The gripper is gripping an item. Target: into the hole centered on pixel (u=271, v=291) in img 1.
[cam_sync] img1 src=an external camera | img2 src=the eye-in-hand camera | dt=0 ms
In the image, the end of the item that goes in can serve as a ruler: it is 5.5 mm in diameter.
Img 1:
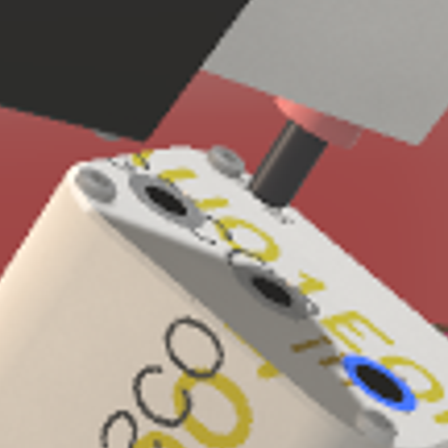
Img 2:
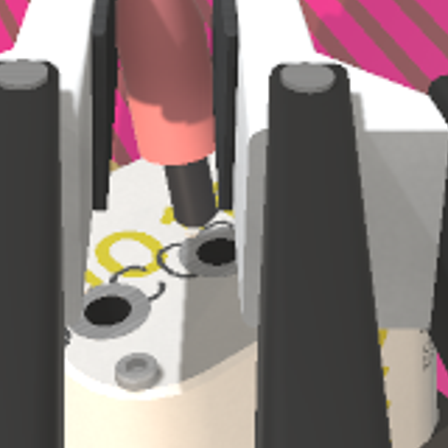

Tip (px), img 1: [265, 199]
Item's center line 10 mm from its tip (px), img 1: [309, 129]
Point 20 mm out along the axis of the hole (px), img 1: [360, 158]
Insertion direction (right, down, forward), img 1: [-0.52, 0.77, 0.38]
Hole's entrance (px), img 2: [218, 251]
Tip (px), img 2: [197, 219]
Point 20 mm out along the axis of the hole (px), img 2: [207, 119]
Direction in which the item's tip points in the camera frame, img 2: [0.17, 0.92, 0.34]
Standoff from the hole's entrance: 1.0 cm
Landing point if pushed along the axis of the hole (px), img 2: [203, 284]
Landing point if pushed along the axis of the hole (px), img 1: [221, 265]

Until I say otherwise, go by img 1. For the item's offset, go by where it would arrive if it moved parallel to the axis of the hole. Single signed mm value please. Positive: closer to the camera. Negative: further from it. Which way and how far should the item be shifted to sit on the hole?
-2

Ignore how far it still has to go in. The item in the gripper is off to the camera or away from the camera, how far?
To the camera, 2 mm.

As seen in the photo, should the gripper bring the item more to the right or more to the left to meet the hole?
It should bring it more to the right.

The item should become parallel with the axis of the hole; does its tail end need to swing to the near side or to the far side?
Near side

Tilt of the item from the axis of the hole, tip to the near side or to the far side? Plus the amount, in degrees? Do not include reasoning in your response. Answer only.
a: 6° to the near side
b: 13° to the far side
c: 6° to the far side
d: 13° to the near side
a

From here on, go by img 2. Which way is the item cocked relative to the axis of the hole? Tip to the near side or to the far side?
Near side
